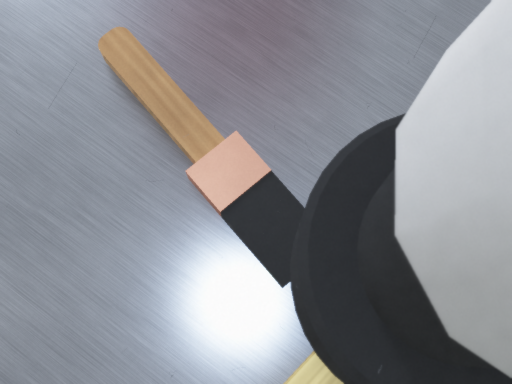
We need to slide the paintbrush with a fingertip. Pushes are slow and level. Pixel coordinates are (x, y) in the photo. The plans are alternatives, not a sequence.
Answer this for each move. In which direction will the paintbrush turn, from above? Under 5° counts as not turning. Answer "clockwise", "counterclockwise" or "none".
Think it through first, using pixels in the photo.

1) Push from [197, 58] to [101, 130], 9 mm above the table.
Center of mass: [214, 158]
Looking along the push, its line passes 46 mm right of the center of mass.
Pushing on the right turns it counterclockwise.
Answer: counterclockwise

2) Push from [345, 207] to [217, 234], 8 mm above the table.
Center of mass: [214, 158]
Looking along the push, its line passes 38 mm left of the center of mass.
Pushing on the left turns it clockwise.
Answer: clockwise
